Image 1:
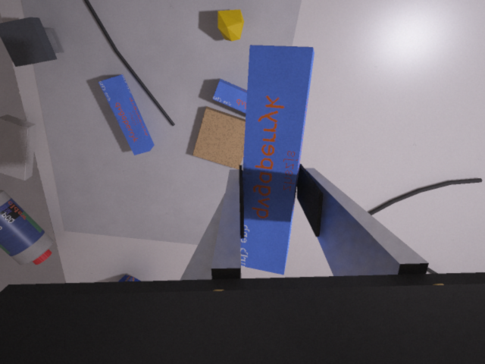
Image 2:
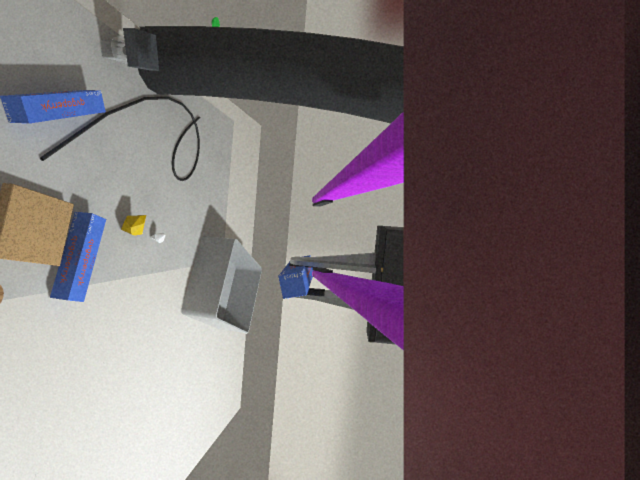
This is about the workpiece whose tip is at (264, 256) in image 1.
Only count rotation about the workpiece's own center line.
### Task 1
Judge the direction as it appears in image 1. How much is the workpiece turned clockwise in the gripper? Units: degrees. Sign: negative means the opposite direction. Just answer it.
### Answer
+15
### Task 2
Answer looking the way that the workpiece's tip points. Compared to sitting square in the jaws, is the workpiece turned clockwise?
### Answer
Yes
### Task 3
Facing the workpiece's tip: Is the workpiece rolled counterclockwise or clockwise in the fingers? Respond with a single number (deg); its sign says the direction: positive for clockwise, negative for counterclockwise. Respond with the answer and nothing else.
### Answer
-15
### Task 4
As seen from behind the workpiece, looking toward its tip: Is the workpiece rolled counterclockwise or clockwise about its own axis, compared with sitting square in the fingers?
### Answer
Clockwise
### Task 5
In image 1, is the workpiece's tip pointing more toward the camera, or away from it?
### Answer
Away
